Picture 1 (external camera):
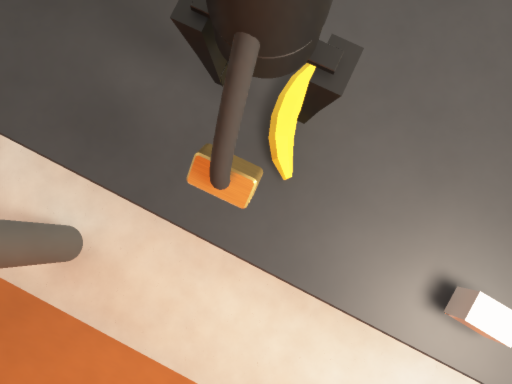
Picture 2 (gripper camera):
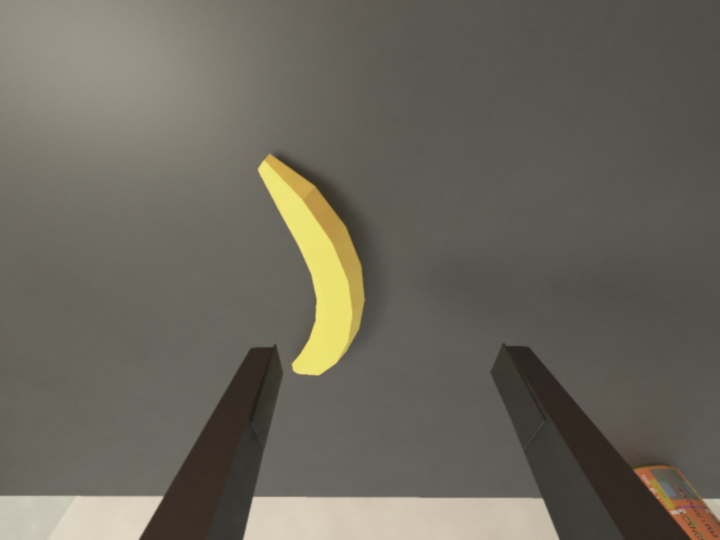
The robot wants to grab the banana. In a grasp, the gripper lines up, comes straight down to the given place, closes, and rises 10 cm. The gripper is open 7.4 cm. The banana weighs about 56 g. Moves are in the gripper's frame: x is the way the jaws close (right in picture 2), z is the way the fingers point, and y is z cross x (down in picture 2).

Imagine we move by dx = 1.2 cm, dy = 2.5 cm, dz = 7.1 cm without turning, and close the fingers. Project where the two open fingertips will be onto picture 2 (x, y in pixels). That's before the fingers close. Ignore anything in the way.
(334, 287) and (457, 287)

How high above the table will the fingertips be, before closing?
0.4 cm

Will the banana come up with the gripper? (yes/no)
no

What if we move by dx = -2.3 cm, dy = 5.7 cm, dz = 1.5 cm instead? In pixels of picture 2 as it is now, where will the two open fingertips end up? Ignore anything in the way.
(259, 406) and (407, 405)

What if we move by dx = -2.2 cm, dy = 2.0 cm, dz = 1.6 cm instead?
(244, 357) and (417, 357)

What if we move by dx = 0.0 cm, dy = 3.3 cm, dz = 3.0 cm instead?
(304, 352) and (453, 351)

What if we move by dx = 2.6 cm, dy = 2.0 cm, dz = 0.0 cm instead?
(355, 392) and (548, 391)

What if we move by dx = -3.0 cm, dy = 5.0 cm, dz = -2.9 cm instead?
(199, 516) and (406, 515)

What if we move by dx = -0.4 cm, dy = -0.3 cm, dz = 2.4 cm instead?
(283, 305) and (465, 304)

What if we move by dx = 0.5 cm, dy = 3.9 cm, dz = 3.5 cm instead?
(316, 351) and (458, 350)

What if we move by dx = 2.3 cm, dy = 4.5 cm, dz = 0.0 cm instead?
(350, 425) and (521, 424)
